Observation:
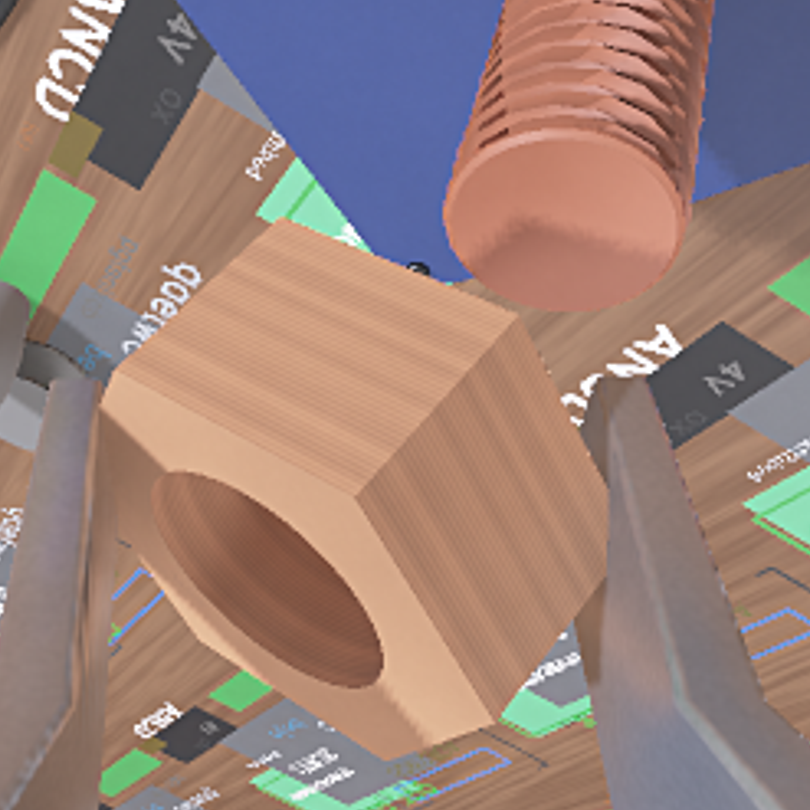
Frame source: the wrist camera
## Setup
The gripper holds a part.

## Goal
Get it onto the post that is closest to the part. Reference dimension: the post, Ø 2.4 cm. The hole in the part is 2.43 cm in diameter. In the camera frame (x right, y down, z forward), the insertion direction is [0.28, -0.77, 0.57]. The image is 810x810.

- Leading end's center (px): (405, 425)
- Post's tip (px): (560, 231)
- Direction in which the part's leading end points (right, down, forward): [0.63, -0.66, 0.41]
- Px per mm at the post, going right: 10.4
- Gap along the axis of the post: 2.7 cm
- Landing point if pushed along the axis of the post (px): (460, 225)
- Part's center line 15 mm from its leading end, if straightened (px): (368, 561)

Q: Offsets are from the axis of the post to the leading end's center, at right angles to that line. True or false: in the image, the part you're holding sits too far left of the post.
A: True

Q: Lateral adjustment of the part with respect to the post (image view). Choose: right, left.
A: Right

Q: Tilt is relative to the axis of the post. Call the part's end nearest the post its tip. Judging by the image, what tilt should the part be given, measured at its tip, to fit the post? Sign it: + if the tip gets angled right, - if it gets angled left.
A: -22.8°

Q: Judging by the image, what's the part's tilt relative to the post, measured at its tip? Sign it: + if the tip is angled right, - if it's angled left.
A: 22.8°

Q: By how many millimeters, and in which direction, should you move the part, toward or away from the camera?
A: 2 mm toward the camera

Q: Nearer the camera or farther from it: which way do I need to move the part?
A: Nearer the camera.

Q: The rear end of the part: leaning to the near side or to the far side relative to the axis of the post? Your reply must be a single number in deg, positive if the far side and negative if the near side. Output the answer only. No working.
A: 3.8

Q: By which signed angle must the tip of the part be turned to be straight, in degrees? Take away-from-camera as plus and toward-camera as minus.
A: +3.8°
